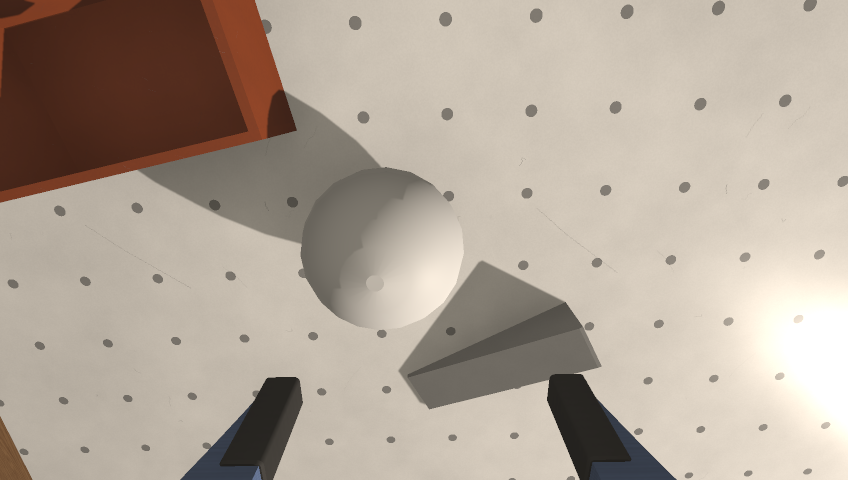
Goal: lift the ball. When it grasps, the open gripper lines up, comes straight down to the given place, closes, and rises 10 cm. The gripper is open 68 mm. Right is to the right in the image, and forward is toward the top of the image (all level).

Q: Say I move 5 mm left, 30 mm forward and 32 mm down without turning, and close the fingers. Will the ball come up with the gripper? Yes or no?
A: No
